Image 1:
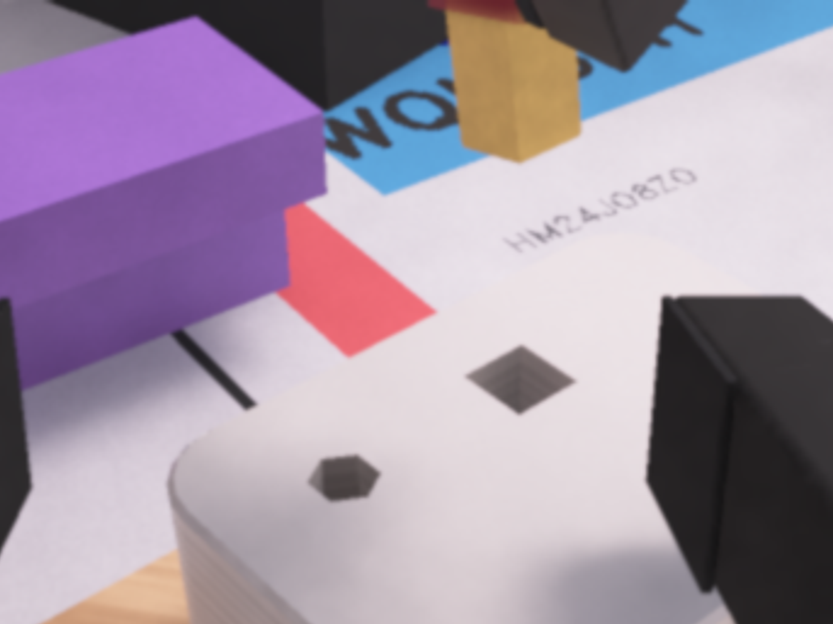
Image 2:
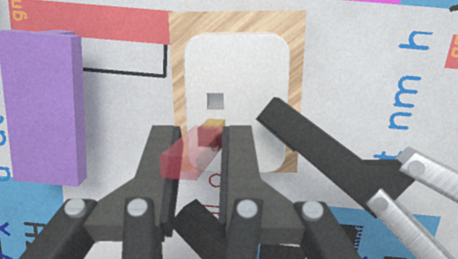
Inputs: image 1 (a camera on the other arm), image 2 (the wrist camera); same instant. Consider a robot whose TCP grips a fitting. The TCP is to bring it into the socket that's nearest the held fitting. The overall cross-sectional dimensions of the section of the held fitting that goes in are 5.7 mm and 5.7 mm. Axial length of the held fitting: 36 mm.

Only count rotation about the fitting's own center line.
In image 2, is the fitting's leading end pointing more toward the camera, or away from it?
away

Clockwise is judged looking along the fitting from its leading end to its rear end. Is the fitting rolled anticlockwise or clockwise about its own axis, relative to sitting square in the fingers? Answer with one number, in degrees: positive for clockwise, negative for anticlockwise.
0.0

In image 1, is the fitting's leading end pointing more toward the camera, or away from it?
away
